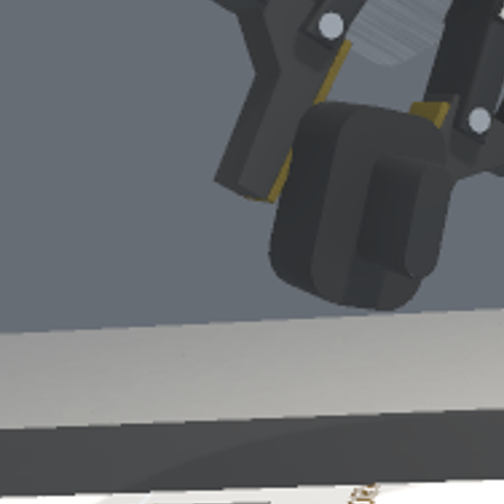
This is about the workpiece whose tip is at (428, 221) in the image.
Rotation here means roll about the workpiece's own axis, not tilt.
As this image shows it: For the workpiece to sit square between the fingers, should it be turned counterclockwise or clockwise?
Clockwise
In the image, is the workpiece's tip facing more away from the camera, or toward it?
Toward
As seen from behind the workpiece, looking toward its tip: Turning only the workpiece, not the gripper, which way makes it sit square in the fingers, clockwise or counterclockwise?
Counterclockwise
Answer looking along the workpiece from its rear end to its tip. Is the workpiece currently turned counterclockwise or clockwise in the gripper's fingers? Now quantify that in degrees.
Clockwise, 17 degrees
